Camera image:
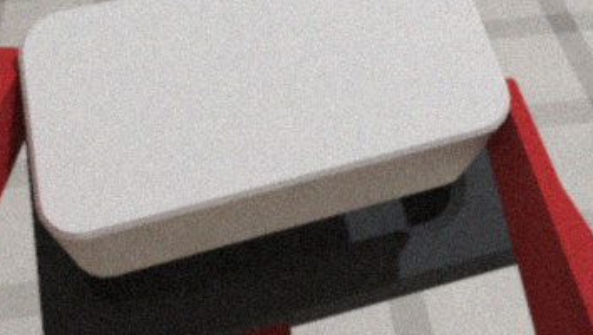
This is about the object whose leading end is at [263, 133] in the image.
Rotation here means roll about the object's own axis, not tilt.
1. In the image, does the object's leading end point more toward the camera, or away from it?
Away

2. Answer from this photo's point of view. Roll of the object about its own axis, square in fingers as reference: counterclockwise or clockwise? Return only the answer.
Counterclockwise
